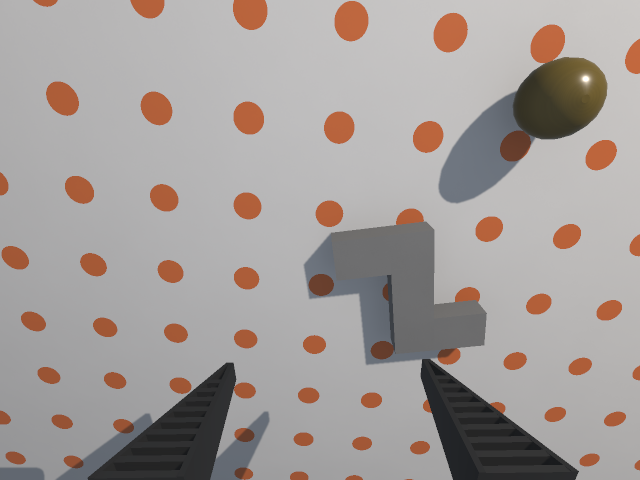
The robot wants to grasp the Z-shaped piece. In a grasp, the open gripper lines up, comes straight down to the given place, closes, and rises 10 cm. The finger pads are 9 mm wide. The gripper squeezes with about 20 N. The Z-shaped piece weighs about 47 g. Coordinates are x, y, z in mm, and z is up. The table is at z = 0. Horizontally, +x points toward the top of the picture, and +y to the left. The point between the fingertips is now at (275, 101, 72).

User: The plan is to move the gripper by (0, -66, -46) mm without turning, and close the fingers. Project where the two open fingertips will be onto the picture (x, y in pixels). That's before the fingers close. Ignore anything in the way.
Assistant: (373, 309) and (516, 306)

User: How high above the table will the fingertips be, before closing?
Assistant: 26 mm

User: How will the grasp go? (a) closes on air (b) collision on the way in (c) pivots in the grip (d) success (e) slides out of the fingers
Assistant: a
